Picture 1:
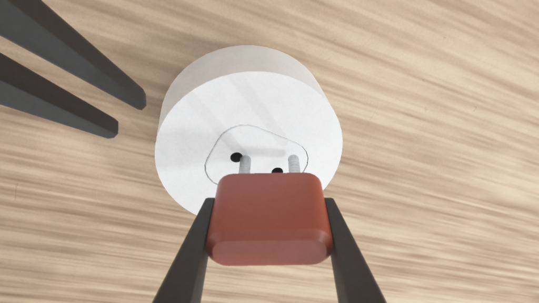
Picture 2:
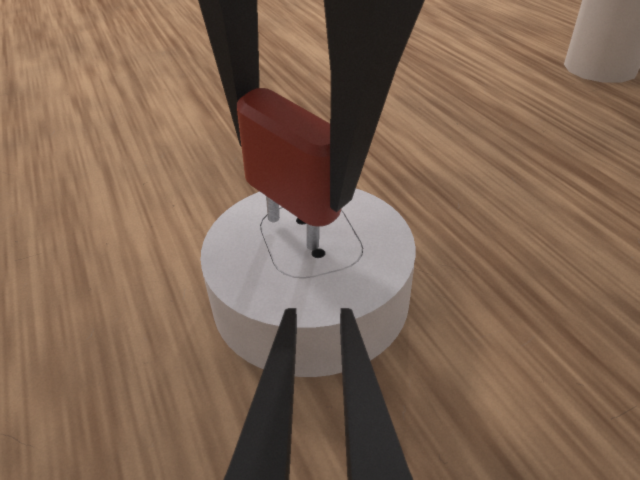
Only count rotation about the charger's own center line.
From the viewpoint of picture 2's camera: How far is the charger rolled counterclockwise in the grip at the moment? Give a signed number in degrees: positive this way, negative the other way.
1
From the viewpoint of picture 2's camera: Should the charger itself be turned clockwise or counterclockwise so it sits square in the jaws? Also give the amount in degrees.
clockwise, 1 degree
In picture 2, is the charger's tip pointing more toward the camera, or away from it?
away
